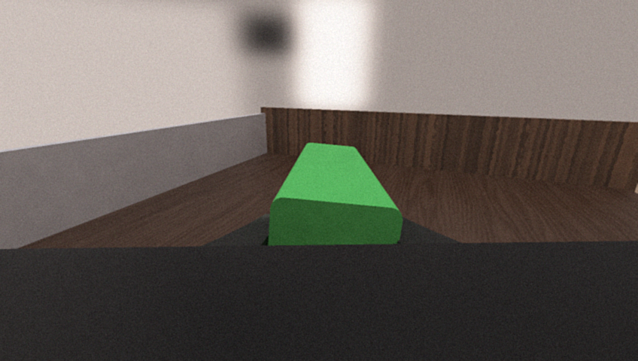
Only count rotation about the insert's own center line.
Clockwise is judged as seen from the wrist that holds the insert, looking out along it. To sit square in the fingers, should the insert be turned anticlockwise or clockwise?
anticlockwise
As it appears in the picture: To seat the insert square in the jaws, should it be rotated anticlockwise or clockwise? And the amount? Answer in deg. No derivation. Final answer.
anticlockwise, 7°
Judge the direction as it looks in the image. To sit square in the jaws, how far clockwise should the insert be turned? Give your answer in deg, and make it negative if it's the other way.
-7
